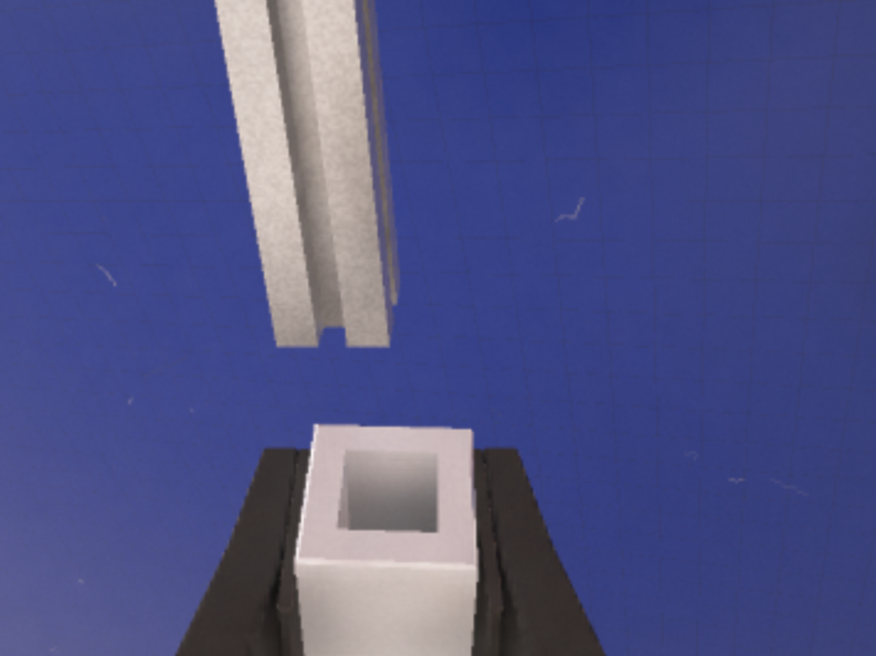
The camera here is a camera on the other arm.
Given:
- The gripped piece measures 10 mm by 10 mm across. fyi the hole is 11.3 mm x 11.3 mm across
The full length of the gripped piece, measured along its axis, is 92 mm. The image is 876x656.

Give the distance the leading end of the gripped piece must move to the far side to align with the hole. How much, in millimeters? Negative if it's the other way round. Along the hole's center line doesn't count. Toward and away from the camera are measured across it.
4.7
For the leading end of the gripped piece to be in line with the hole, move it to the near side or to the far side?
far side
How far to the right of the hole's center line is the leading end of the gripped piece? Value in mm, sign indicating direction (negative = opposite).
-4.4
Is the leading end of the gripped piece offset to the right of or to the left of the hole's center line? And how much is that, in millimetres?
left, 4.4 mm
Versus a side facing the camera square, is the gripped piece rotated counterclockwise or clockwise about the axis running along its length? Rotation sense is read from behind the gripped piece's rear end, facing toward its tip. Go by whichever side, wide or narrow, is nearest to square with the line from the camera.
clockwise
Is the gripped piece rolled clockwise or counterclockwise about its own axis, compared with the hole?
clockwise
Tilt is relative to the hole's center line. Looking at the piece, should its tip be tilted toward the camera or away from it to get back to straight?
away
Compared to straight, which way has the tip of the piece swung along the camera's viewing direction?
Toward the camera
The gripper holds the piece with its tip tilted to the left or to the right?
The tip is tilted to the right.
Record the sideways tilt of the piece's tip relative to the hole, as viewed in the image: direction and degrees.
Right, 4°
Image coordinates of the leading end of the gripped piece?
(341, 312)
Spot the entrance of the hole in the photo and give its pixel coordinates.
(389, 489)
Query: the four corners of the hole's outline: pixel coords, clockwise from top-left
(345, 449), (438, 452), (438, 532), (336, 529)
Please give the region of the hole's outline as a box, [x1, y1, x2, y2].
[336, 449, 438, 532]
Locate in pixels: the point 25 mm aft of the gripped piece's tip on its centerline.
(307, 54)
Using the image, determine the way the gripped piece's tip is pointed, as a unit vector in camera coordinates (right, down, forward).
[0.08, 0.88, 0.47]
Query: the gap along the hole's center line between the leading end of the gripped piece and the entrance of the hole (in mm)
30.9 mm
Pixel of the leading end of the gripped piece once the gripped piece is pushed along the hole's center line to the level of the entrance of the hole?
(351, 525)
